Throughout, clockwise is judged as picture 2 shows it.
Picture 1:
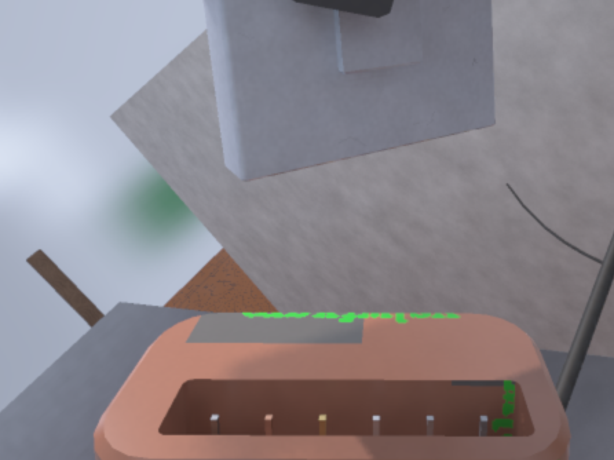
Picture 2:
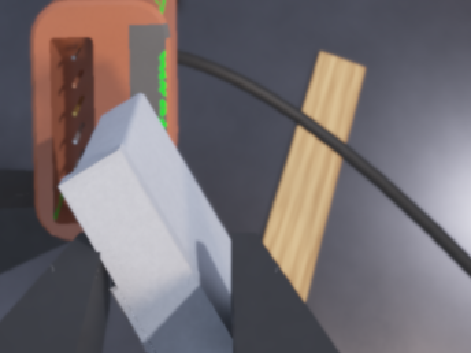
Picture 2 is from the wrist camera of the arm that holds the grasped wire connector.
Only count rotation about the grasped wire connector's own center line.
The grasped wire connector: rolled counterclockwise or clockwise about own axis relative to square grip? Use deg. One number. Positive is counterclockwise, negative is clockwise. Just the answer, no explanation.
30.7
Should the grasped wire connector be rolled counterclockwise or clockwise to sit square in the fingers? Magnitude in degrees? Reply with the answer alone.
clockwise, 30.7°
